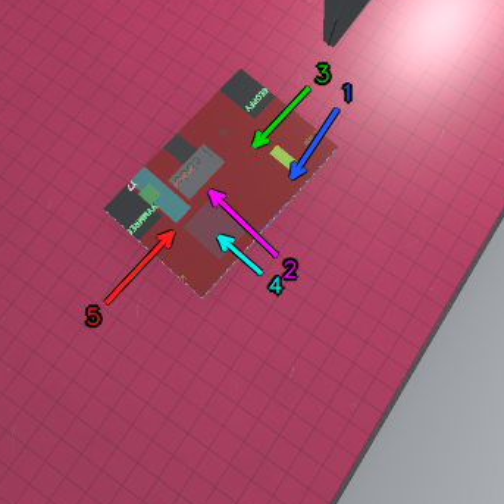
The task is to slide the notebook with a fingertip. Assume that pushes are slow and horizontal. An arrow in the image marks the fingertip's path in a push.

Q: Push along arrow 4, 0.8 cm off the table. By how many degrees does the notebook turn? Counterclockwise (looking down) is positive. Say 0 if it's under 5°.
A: -11
